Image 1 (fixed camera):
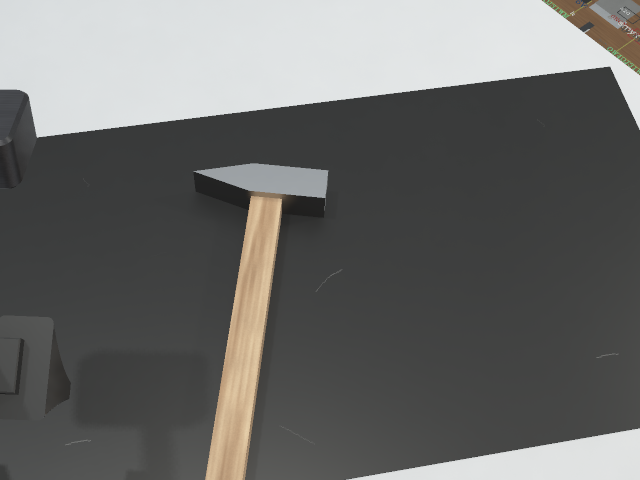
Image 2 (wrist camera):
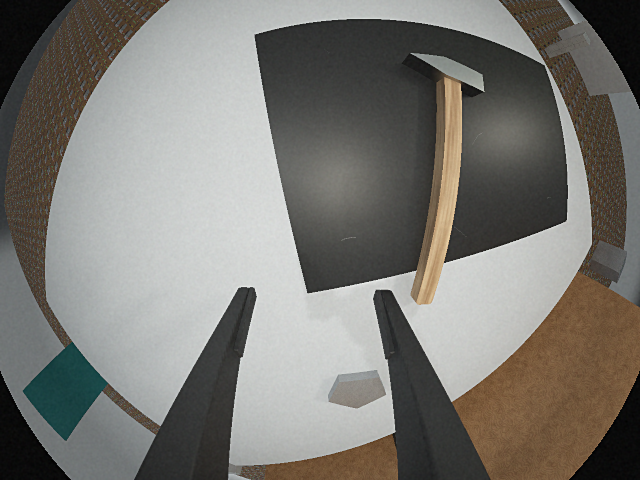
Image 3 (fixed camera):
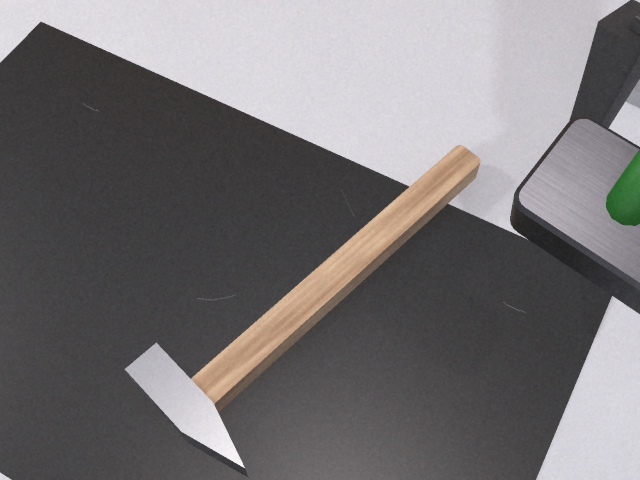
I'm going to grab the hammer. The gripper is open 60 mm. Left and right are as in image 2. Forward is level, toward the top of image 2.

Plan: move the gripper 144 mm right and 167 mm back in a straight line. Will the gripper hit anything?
No.
